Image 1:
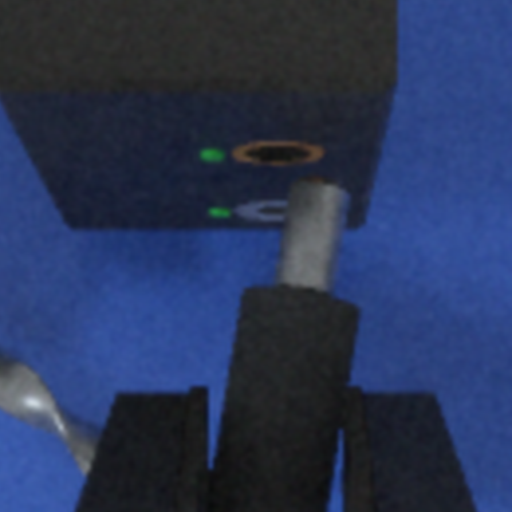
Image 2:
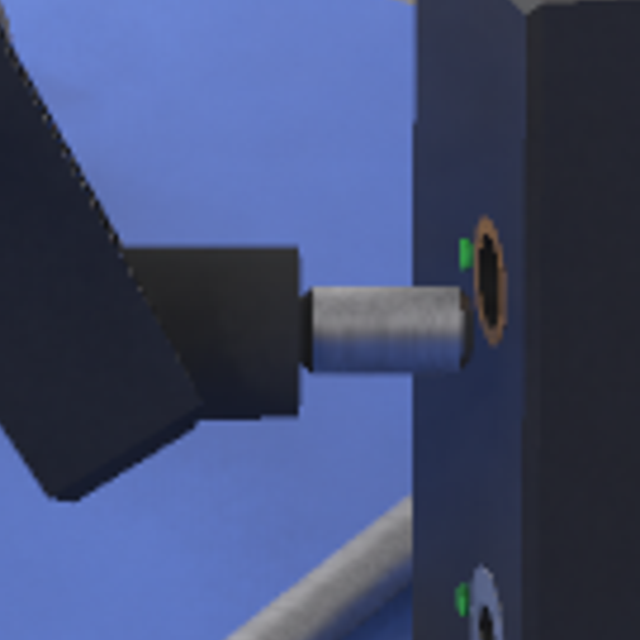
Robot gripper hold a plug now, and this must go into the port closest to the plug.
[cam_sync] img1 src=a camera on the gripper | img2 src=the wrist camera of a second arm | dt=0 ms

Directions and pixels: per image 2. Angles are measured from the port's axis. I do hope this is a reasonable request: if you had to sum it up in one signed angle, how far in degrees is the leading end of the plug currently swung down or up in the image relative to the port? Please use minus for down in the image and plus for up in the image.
-4°

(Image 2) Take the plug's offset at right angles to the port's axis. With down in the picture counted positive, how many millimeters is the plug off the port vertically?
2.9 mm

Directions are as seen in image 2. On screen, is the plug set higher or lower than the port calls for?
lower

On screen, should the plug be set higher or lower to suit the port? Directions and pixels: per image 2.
higher

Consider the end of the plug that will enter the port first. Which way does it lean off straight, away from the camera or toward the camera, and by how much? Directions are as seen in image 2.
Toward the camera, 9°

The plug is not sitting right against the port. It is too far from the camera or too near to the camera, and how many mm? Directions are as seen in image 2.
Too near to the camera, by 3.1 mm.
